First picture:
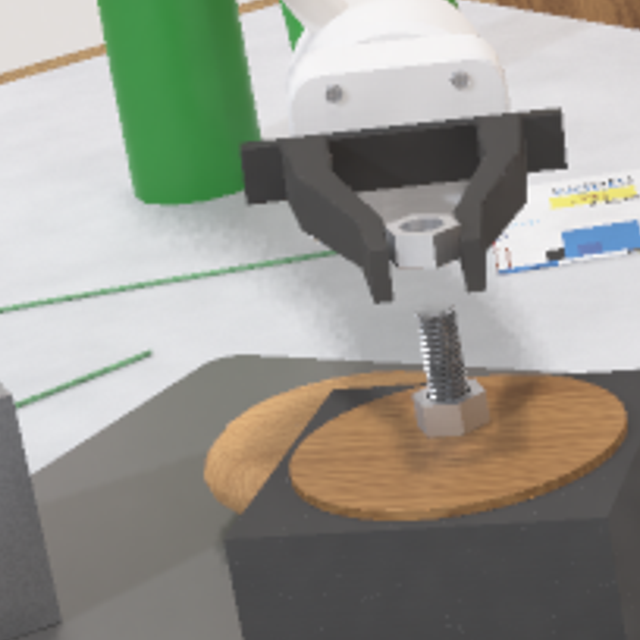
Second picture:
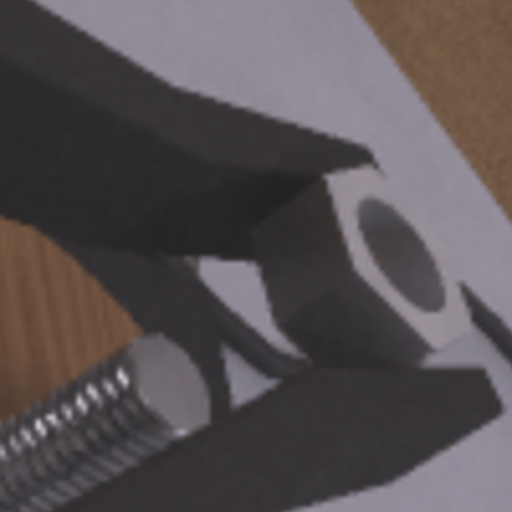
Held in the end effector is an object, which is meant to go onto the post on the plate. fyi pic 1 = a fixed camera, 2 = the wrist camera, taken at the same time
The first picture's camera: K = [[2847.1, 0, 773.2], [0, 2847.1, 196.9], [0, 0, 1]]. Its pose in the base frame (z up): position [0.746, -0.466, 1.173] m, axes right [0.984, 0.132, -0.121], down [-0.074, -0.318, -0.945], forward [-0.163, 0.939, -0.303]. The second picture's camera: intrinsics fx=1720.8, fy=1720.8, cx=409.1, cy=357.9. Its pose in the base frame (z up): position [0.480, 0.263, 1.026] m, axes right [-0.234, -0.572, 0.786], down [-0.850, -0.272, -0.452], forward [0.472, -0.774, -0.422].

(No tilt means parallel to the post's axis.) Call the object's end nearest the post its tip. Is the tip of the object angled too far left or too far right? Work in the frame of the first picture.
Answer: Too far left
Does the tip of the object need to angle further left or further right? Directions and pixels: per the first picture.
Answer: Further right
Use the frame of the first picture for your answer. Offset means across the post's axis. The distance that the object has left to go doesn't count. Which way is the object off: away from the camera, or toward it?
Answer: toward
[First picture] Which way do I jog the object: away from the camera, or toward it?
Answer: away
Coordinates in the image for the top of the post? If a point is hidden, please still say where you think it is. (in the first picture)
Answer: [434, 308]
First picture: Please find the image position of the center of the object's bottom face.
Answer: [425, 258]
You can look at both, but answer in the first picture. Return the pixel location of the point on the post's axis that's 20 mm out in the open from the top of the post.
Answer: [421, 230]
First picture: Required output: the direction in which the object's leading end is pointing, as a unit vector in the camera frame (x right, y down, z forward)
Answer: [0.07, 0.95, 0.30]
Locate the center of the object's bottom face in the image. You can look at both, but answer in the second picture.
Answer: [322, 309]
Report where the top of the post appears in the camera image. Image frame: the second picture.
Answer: [173, 383]
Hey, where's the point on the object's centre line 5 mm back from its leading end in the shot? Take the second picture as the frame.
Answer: [368, 277]
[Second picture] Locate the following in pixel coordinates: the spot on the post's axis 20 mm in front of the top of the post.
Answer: [359, 270]
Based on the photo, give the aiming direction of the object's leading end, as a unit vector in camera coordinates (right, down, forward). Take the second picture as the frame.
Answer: [-0.76, 0.50, 0.41]
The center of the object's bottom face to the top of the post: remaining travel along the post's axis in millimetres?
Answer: 13.9 mm
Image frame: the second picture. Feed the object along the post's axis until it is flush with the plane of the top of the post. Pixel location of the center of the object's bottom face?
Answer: [197, 385]
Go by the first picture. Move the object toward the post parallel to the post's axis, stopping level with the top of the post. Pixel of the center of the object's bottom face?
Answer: [434, 312]
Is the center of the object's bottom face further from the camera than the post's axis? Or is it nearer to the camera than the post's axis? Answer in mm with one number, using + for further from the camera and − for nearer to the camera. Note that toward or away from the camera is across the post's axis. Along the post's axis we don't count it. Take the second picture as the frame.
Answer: 3.2
